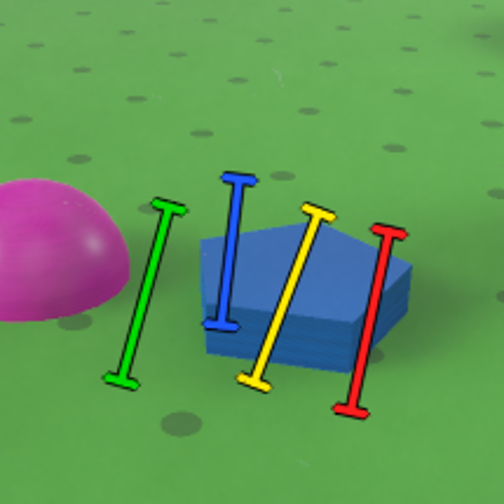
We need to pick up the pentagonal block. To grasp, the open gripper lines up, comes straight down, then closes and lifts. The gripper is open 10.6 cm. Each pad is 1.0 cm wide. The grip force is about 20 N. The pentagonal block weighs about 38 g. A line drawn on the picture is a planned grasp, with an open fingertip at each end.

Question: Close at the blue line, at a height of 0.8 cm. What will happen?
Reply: A finger hits the pentagonal block on the way in.
